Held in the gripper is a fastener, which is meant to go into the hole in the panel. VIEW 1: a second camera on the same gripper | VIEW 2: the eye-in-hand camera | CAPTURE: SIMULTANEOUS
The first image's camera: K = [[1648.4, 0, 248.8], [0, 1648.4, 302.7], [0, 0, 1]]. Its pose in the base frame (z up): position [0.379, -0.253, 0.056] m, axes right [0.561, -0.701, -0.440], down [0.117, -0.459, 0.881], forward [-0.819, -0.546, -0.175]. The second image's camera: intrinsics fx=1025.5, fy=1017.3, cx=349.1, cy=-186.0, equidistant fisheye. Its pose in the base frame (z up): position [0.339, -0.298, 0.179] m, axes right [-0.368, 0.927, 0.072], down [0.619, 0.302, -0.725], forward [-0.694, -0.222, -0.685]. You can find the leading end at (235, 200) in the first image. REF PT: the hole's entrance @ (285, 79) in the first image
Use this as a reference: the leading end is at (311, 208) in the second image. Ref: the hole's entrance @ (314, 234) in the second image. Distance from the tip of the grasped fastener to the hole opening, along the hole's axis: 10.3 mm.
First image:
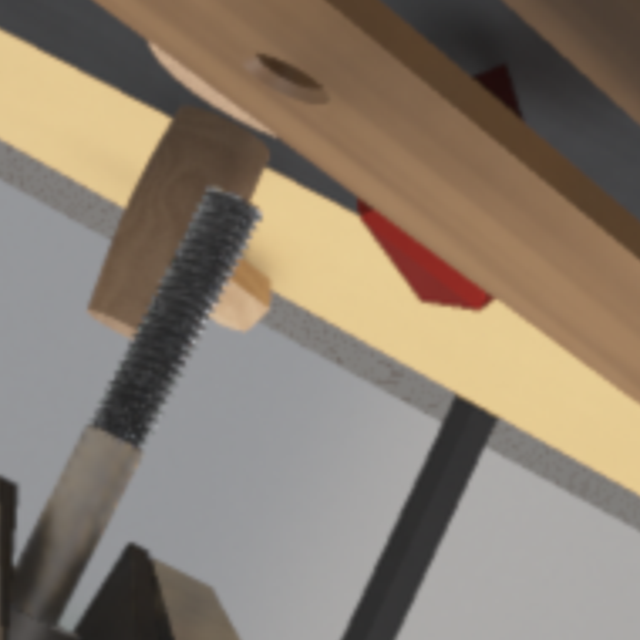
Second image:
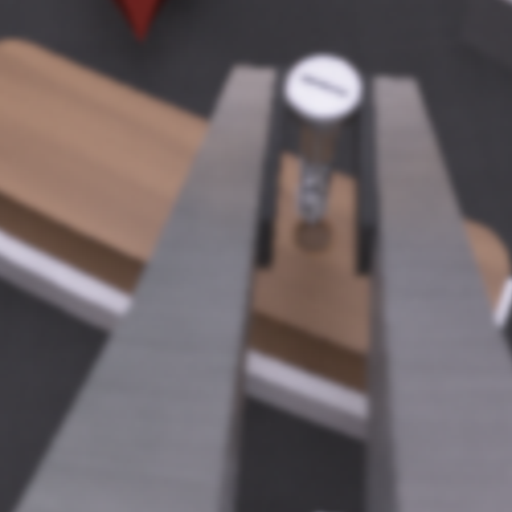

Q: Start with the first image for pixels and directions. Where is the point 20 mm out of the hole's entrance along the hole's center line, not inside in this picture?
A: (169, 305)
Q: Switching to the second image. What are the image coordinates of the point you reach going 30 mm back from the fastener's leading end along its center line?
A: (321, 117)
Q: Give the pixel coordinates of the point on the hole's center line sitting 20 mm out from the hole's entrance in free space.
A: (320, 184)
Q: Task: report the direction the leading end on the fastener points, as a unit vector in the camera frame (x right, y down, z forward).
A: [-0.07, 0.73, 0.68]
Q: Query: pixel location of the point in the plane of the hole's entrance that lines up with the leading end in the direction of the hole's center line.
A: (309, 232)
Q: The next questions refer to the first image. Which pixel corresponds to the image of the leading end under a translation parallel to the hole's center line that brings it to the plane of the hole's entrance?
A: (294, 86)
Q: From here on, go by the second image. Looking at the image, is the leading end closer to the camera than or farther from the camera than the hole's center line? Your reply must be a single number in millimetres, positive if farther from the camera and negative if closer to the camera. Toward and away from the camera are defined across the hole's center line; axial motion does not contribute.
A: 0.3
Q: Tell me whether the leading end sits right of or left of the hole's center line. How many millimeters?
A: Left, 1.0 mm
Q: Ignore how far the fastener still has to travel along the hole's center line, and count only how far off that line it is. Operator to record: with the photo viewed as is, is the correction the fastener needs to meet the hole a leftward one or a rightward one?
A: Rightward
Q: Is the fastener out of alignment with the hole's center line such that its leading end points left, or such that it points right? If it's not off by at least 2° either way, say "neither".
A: neither
